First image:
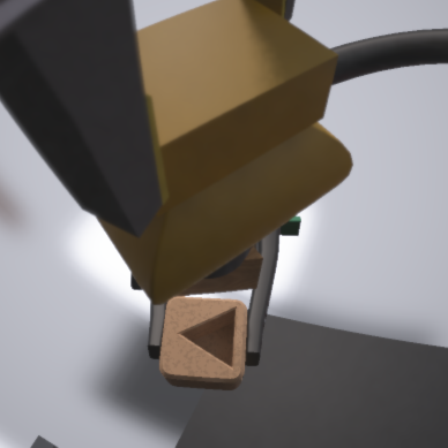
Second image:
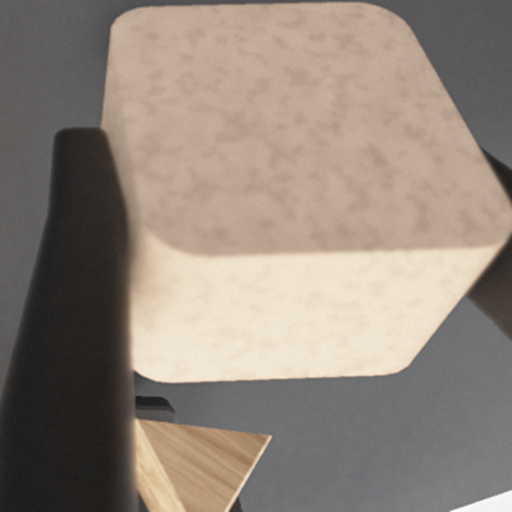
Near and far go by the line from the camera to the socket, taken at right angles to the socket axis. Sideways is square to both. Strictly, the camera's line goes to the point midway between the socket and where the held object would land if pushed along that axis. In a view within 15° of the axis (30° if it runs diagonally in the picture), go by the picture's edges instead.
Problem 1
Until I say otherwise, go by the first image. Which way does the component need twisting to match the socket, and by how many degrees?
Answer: Clockwise, 40°

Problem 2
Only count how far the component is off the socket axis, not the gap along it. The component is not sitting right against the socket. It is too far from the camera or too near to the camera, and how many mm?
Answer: Too far from the camera, by 7.3 mm.

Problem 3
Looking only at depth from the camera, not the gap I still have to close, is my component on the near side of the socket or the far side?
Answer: It's on the far side.

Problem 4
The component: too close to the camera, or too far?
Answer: Too far

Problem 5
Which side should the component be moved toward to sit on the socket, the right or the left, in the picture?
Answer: right

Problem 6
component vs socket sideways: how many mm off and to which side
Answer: 1.0 mm, left

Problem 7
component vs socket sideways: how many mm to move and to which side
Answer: 1.0 mm, right
